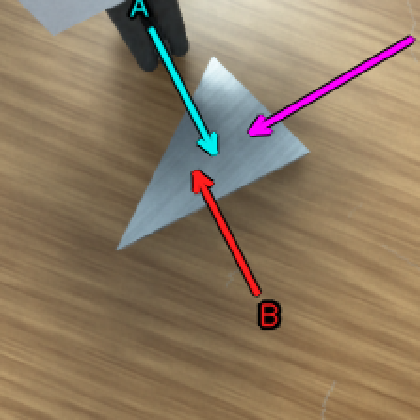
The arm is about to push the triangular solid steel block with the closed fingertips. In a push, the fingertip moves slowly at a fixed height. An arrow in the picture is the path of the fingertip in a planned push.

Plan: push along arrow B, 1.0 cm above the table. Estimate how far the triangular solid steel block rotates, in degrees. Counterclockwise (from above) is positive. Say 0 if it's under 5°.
-15
